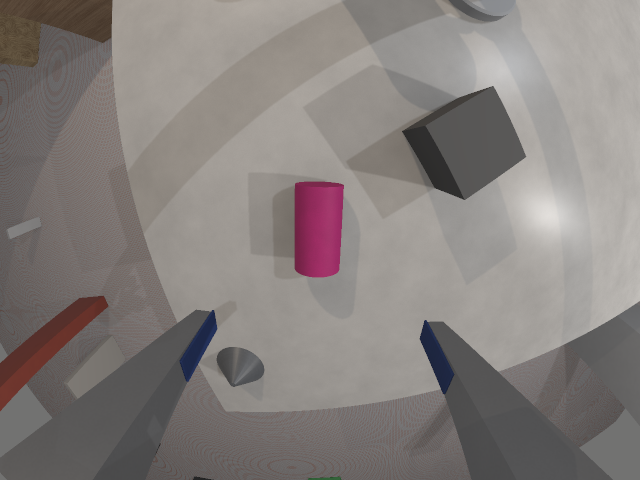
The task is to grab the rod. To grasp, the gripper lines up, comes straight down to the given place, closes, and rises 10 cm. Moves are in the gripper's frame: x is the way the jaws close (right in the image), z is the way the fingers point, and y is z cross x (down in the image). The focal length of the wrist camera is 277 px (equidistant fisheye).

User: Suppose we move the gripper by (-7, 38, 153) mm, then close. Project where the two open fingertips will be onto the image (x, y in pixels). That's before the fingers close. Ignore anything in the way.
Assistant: (271, 261) and (358, 265)

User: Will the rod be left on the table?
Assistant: No
